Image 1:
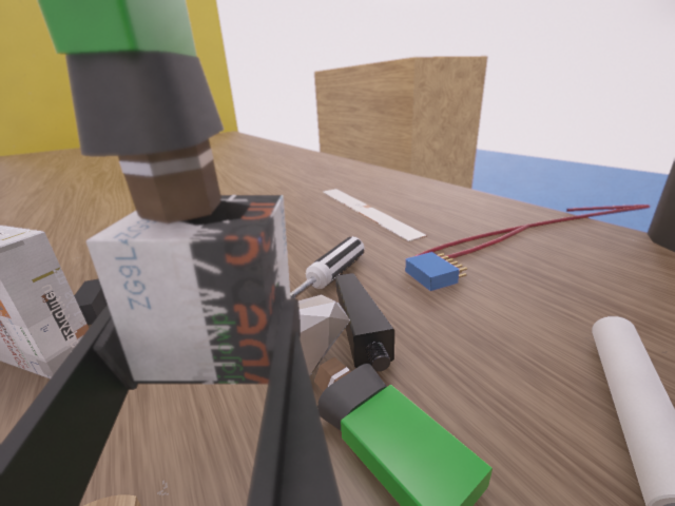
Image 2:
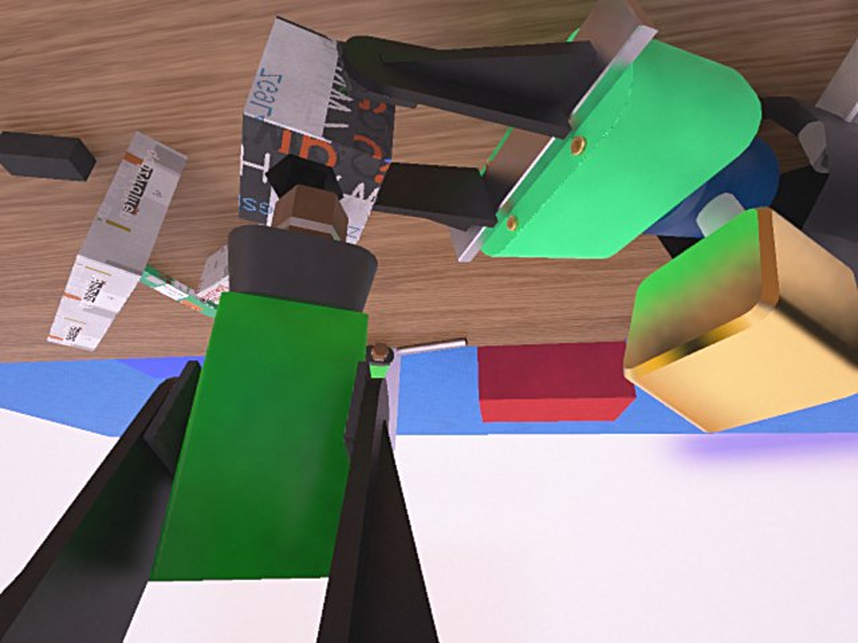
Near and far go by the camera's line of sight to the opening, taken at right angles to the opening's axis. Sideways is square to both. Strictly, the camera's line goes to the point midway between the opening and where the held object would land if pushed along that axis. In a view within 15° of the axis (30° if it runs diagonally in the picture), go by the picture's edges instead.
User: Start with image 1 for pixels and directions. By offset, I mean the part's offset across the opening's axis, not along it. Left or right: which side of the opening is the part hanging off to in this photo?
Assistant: left
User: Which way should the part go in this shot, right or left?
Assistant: It should go right.
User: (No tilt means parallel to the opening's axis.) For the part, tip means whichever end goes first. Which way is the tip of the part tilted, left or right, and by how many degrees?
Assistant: Right, 3 degrees
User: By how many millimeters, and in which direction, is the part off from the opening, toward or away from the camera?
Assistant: 0.6 mm toward the camera
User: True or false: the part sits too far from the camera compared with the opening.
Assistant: False
